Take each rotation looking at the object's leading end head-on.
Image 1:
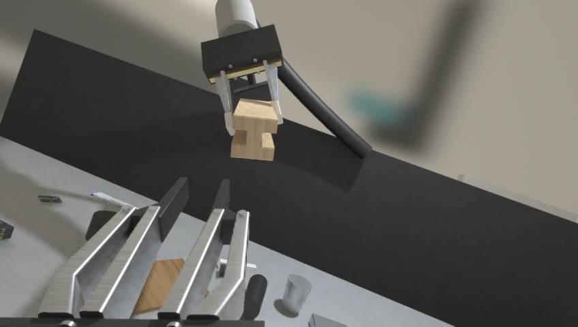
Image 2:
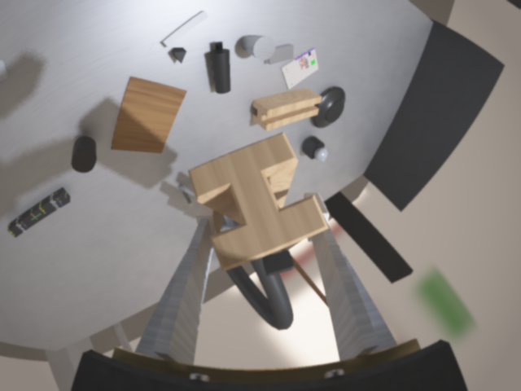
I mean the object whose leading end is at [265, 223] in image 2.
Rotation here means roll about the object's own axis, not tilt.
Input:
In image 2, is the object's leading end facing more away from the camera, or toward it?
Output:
away
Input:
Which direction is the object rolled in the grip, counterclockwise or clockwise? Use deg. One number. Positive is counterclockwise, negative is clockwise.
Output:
-21
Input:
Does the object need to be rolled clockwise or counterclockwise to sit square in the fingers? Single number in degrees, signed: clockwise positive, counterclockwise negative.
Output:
-21
